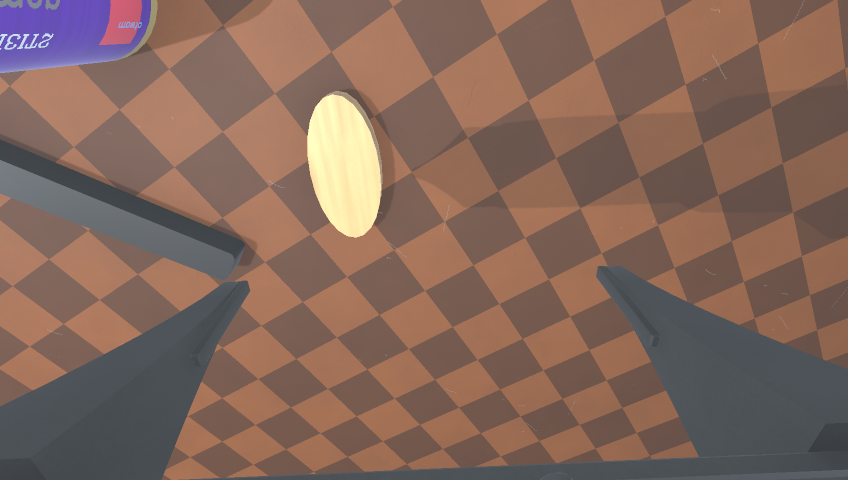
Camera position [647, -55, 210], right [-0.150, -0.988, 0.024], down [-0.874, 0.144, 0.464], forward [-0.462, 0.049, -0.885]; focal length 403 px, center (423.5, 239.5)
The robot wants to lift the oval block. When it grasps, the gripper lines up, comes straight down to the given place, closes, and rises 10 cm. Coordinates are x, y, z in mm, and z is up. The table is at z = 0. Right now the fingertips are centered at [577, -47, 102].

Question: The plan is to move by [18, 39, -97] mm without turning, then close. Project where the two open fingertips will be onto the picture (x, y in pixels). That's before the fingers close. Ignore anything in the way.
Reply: [231, 159] and [446, 151]

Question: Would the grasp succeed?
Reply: Yes

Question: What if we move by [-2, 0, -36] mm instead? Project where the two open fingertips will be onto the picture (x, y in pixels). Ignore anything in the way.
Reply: [283, 237] and [560, 226]

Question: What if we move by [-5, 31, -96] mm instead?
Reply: [261, 199] and [465, 191]

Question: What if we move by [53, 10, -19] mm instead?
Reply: [179, 108] and [545, 93]

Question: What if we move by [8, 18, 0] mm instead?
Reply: [183, 270] and [538, 256]
